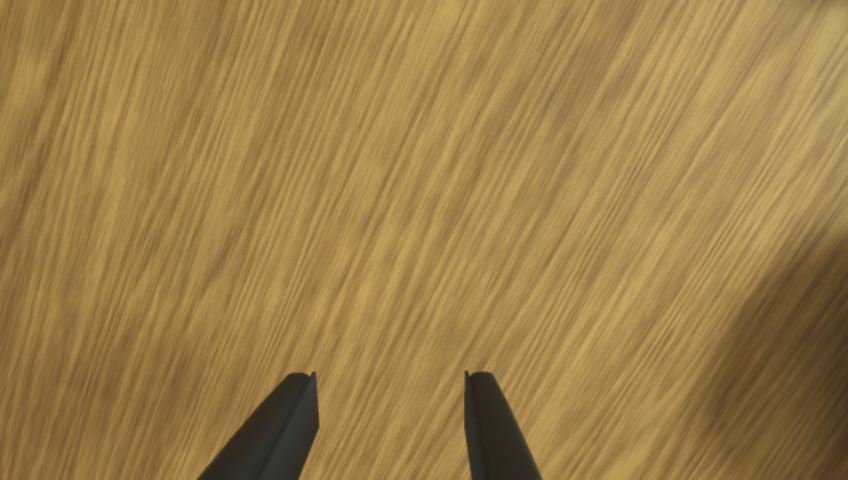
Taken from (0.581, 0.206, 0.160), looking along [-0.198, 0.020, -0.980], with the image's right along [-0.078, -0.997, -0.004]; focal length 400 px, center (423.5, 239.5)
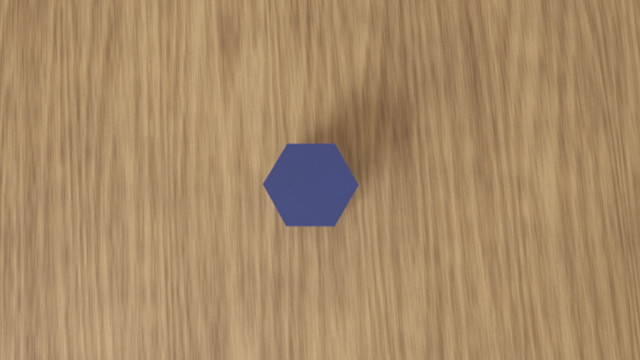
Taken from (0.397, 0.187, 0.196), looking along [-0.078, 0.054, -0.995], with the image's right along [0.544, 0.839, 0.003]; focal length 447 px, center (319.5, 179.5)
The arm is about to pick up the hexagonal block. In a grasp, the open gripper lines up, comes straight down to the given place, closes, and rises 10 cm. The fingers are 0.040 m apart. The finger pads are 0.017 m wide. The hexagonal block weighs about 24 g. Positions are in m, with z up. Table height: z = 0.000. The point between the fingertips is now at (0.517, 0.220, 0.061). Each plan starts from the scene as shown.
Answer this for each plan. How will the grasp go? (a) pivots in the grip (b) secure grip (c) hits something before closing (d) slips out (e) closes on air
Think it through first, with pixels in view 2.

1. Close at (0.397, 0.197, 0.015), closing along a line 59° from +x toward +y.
Open fingertips: (290, 210) and (389, 206)
Their height above the table: 0.015 m
Way in: a finger hits the hexagonal block at (286, 186).
Answer: c

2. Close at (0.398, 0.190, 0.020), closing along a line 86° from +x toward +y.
Open fingertips: (281, 244) and (371, 195)
Their height above the table: 0.020 m
Way in: clear.
The fingers overlap it by 0.013 m from their tips.
Width at the pads: 0.029 m
Once gripped, the pads press on it head-on.
Weight: about 24 g
Center of mass: (311, 188), 0.012 m horizontally from the middle of where it's gripped
The pads can hold that.
Answer: b

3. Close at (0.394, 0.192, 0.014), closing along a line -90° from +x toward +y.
Open fingertips: (282, 236) and (364, 182)
Their height above the table: 0.014 m
Way in: clear.
The fingers overlap it by 0.020 m from their tips.
Width at the pads: 0.030 m
Once gripped, the pads press on it head-on.
Weight: about 24 g
Center of mass: (311, 188), 0.010 m horizontally from the middle of where it's gripped
The pads can hold that.
Answer: b

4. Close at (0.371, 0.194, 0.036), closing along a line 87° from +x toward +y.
Open fingertips: (248, 178) and (343, 124)
Their height above the table: 0.036 m
Way in: clear.
Between the pads: nothing. They close 0.003 m short of it.
Answer: e

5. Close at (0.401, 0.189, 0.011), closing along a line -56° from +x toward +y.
Open fingertips: (308, 273) and (346, 183)
Their height above the table: 0.011 m
Way in: a finger hits the hexagonal block at (329, 169).
Answer: c
